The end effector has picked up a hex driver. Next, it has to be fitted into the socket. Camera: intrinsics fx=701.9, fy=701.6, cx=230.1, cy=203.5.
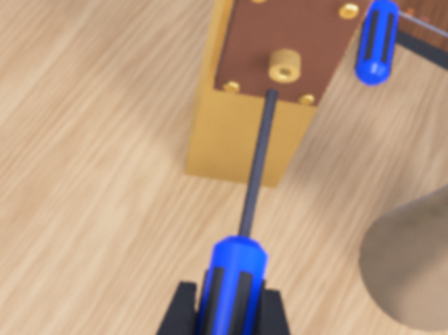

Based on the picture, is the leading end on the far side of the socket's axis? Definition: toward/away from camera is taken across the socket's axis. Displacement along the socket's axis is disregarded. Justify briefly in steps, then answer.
Leading end at (272, 90), socket at (284, 73)
Gap along the axis ≈ 4.6 mm
Pushed straight in, it lands at (273, 78)
Its miss has a component of 5.5 px to the far side
Scale that way ≈ 1.95 px/mm
Offset = 5.5 / 1.95 = 2.8 mm
Final answer: Yes

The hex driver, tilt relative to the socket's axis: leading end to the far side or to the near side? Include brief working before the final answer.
If it were straight, the hex driver would be seen about 56° from end-on
It's seen about 63° from end-on
Its tail end leans 63 - 56 = 7° to the far side, so its leading end points to the near side
Final answer: Near side

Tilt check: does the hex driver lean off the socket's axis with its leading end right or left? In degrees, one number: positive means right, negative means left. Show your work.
Leading end at (272, 90)
50 mm back along its center line: (241, 247)
If it were straight, that would be at (261, 243)
The difference has a component of 20.4 px left
At about 3.61 px/mm, that's 20.4 / 3.61 = 5.7 mm
Its tail end leans asin(5.7 / 50) = 7° that way, so its leading end points right
Final answer: 7

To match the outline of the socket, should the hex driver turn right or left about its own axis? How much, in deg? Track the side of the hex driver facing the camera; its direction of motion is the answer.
Can't tell exactly from this view: probably between 22 degrees left and 31 degrees right. I'd look again from closer, or from another side.

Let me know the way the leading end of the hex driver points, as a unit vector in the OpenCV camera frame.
[0.19, -0.93, 0.30]
